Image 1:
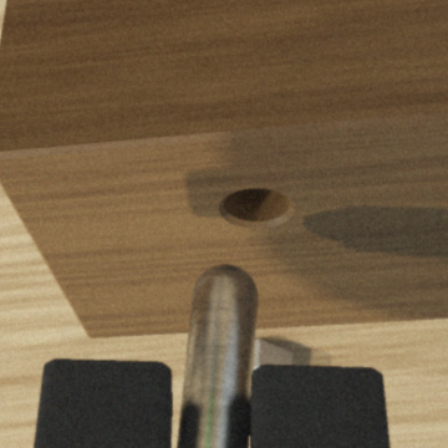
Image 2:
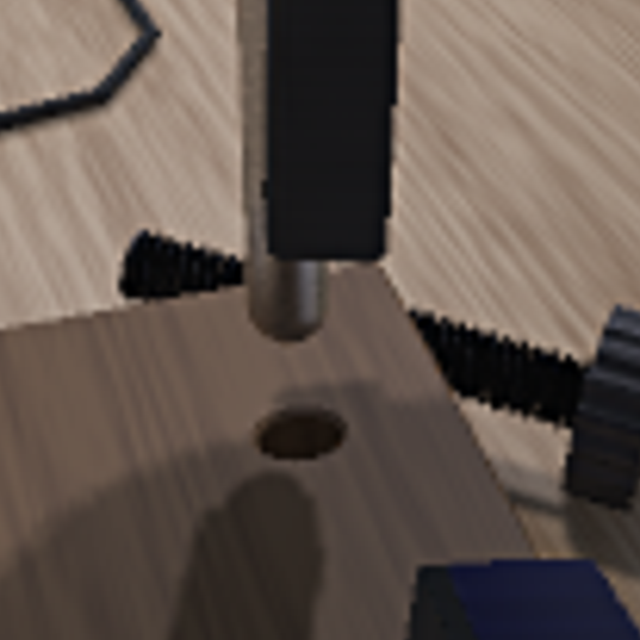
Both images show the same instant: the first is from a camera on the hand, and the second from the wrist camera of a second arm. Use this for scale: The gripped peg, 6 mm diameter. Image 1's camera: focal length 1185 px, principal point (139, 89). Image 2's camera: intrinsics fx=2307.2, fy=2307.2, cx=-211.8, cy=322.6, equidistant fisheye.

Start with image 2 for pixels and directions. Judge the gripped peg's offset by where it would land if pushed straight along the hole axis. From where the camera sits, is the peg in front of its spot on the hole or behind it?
behind
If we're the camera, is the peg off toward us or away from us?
away from us
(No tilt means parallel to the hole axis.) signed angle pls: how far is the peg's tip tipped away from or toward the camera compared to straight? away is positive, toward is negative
-3.9°
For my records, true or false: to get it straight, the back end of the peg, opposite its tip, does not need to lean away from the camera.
True
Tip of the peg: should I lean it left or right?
Right.
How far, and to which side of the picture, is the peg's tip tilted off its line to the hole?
3.5° to the left
